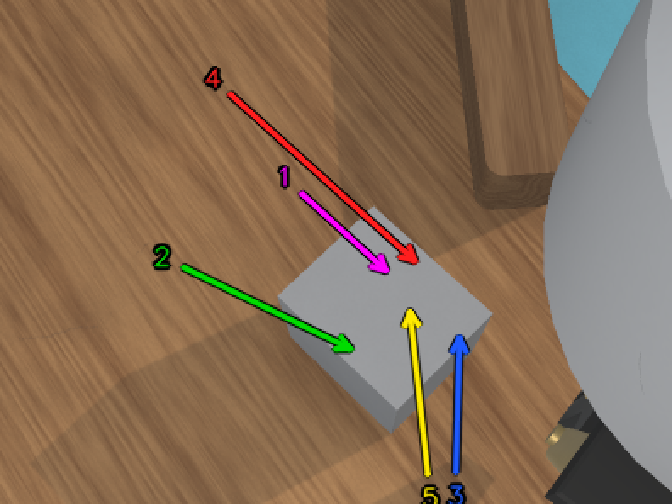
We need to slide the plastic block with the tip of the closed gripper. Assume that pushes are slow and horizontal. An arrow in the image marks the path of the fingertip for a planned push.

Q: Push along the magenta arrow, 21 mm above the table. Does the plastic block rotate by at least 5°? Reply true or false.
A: true
